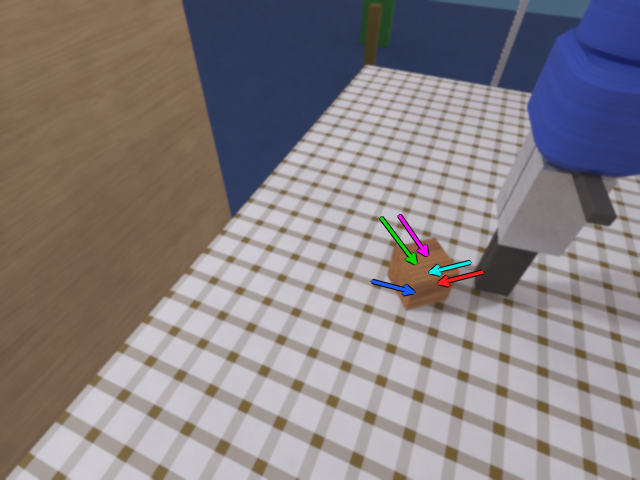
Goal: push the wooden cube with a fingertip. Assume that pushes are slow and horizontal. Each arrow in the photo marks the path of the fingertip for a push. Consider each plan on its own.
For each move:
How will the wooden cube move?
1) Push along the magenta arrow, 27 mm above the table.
It slides, and turns clockwise by about 35° (seen from above).
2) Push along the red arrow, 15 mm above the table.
It slides, and turns clockwise by about 35° (seen from above).
